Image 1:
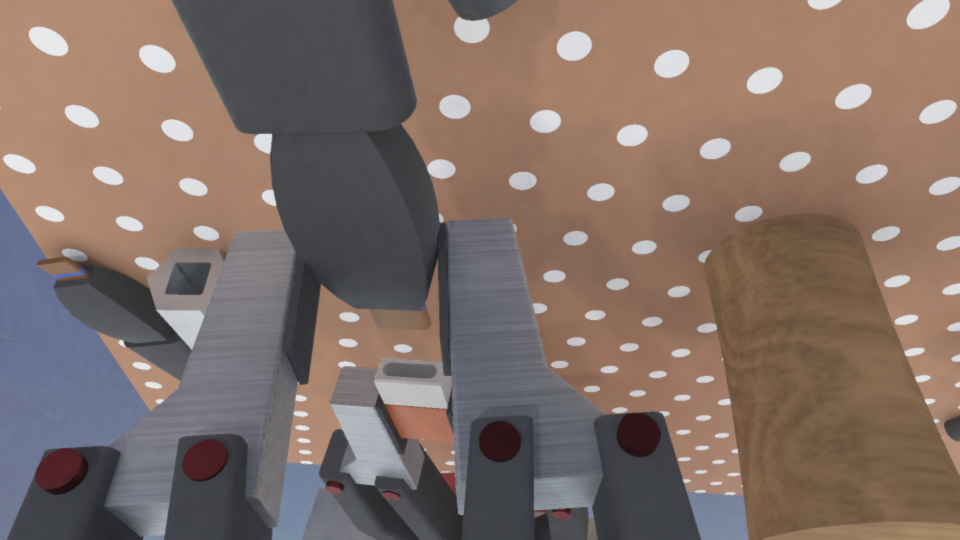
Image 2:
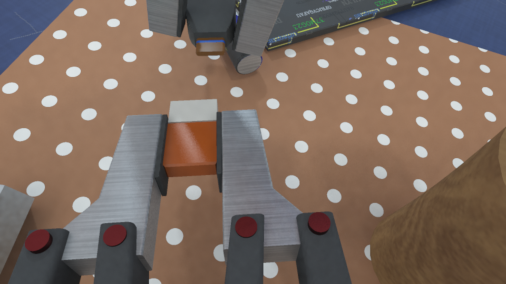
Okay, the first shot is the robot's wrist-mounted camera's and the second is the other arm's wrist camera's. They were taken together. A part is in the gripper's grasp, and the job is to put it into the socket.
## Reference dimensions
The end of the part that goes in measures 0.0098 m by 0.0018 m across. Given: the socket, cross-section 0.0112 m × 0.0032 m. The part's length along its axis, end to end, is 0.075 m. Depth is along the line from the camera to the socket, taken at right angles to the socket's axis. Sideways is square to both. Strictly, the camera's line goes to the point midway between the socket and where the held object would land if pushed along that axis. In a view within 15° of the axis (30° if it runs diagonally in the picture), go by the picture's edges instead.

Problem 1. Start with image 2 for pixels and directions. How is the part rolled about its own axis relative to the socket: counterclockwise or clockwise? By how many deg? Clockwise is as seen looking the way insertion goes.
counterclockwise, 1 degree
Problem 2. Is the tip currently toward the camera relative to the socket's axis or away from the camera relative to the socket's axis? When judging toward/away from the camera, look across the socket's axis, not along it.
toward
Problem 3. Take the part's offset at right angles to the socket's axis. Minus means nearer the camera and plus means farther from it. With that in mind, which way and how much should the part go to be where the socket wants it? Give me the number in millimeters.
+4.7 mm
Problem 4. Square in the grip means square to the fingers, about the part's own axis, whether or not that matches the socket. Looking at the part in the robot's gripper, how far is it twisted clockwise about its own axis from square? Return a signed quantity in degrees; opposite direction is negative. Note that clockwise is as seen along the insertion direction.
+12
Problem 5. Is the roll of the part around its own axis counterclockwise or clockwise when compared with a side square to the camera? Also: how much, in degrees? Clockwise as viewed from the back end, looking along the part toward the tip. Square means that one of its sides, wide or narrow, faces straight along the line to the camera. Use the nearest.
clockwise, 6 degrees
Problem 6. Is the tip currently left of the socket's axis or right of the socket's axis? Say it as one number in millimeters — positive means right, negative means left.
+4.1
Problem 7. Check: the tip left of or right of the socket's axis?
right
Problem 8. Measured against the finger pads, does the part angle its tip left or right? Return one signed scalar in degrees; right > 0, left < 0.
+7
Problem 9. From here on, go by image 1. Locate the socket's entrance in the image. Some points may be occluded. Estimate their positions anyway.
(409, 370)
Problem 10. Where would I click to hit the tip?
(403, 324)
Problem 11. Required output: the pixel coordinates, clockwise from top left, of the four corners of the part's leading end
(379, 319), (431, 321), (429, 330), (376, 328)
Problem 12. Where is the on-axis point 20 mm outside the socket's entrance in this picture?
(384, 306)
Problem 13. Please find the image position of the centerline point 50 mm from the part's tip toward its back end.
(300, 48)
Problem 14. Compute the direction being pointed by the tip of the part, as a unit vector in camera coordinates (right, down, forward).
[0.14, 0.67, 0.73]
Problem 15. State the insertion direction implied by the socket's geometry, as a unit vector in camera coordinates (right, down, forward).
[0.14, 0.67, 0.73]
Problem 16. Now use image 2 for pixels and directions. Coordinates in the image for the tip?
(210, 53)
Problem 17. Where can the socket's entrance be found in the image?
(195, 106)
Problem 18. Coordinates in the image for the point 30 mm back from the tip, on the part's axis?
(211, 7)
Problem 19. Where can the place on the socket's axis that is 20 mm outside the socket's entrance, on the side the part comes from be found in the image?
(197, 65)
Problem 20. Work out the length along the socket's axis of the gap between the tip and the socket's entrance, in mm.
20.5 mm
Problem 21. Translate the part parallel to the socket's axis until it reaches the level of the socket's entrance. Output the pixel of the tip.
(209, 95)
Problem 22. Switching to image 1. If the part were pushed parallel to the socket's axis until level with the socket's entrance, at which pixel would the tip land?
(428, 390)
